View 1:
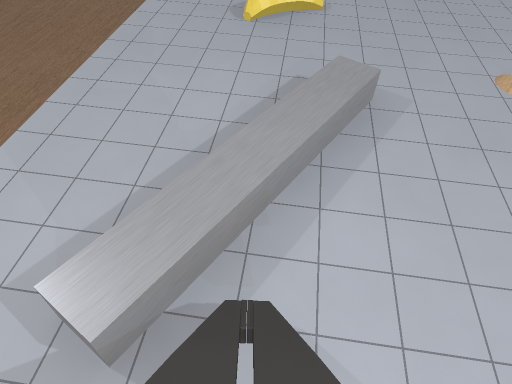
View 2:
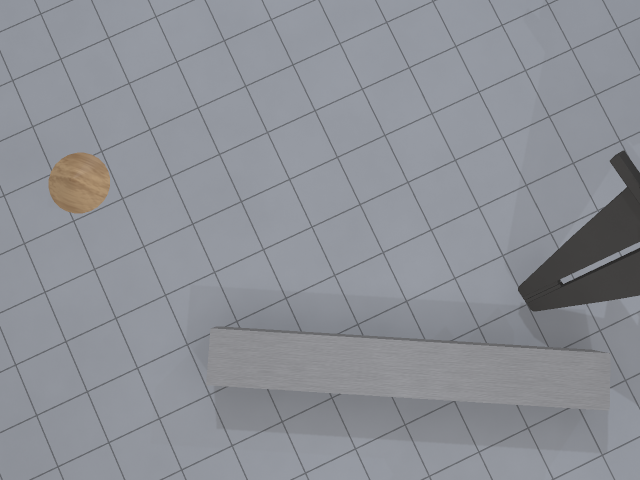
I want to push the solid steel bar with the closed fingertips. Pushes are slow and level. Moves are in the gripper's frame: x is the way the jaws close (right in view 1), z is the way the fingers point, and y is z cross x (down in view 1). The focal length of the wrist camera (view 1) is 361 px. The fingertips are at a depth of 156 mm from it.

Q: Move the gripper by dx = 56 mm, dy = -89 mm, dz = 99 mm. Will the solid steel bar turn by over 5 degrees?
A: No.

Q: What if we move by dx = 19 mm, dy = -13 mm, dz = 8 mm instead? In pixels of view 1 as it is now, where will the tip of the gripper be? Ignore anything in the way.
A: (291, 273)
